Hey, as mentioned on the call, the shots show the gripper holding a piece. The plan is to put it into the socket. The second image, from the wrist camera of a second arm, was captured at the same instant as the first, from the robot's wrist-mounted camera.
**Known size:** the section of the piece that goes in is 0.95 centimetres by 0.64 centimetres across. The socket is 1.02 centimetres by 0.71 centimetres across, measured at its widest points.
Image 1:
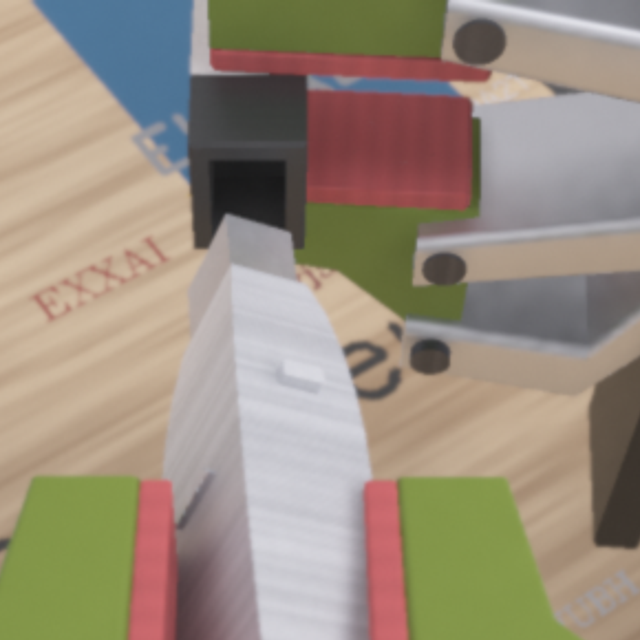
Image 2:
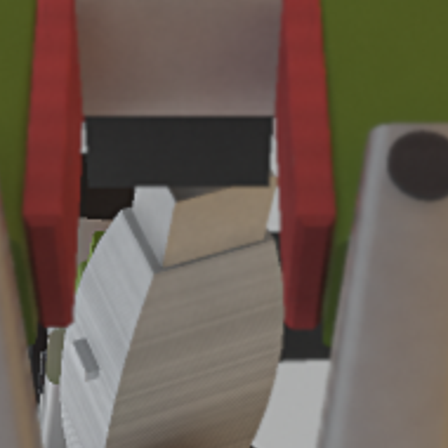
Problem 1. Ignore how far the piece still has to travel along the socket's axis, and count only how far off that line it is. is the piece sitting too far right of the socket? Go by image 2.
yes

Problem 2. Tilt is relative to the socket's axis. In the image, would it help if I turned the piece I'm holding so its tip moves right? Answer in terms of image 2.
No

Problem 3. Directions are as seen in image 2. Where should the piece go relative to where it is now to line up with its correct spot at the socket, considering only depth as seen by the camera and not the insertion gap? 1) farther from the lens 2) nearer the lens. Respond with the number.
2

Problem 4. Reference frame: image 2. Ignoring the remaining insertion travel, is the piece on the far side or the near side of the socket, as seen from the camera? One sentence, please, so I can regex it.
It is on the far side.

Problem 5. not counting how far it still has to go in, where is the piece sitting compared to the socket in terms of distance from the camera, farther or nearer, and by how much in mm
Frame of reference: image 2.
farther, 1.0 mm

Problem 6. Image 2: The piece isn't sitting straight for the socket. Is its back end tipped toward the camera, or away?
Toward
